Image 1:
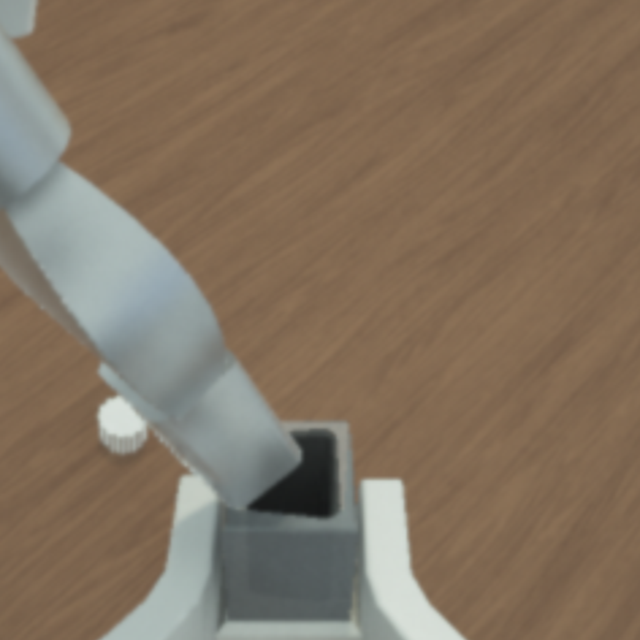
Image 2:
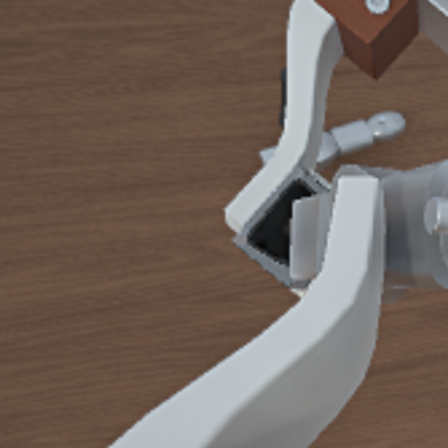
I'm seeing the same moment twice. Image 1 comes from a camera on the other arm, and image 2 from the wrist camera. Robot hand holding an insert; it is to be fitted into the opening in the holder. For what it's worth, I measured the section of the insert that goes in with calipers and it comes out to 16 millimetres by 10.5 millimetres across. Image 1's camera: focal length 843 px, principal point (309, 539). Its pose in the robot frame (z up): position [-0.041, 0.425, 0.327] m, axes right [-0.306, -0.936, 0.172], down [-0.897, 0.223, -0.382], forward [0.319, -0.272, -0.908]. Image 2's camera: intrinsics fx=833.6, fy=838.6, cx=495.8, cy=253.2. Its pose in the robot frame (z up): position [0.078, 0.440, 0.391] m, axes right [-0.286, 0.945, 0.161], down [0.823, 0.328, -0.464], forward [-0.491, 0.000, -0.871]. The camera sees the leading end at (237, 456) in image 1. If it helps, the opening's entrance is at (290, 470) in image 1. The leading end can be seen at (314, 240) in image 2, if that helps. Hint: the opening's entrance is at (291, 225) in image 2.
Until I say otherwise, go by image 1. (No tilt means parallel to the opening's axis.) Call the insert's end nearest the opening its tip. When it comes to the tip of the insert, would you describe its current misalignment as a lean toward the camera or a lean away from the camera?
Away
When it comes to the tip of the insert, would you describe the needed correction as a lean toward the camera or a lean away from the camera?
Toward
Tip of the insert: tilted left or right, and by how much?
Right by 24°
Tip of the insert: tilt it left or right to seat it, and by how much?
Left by 24°
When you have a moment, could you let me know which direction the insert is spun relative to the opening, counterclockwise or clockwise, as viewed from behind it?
Counterclockwise
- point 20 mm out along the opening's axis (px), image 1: (291, 325)
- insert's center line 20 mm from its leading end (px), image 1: (151, 350)
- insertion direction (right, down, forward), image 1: [-0.02, 0.72, 0.70]
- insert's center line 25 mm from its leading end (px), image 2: (357, 236)
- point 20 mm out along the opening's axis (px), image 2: (269, 213)
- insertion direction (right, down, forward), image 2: [-0.04, 0.08, 1.00]
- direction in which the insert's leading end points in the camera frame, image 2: [-0.50, 0.02, 0.87]
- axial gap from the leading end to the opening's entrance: 3 mm
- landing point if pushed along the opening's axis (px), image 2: (317, 242)
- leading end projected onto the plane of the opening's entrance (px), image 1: (238, 473)
